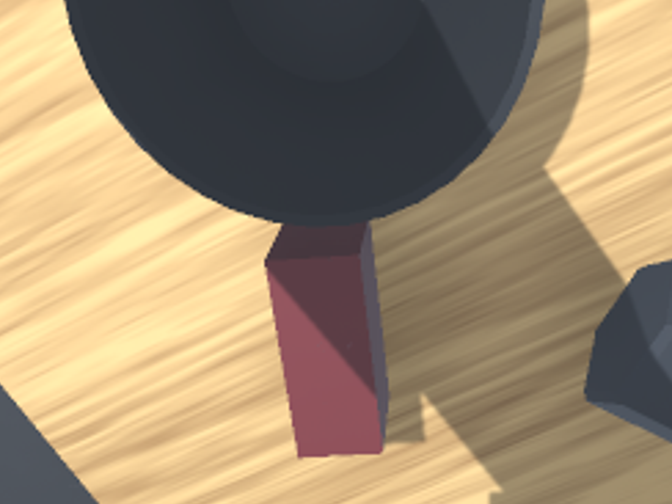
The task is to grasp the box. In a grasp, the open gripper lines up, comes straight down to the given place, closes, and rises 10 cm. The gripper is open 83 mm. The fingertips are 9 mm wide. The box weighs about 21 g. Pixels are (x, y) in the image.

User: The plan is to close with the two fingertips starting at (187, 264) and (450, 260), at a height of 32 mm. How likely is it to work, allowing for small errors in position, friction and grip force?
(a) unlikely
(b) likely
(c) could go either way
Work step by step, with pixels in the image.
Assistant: Way in: clear.
The fingers overlap it by 9 mm from their tips.
Width at the pads: 29 mm
Once gripped, the pads press on it head-on.
Weight: about 21 g
Center of mass: (333, 335), 32 mm horizontally from the middle of where it's gripped
The pads can hold that.
Answer: b
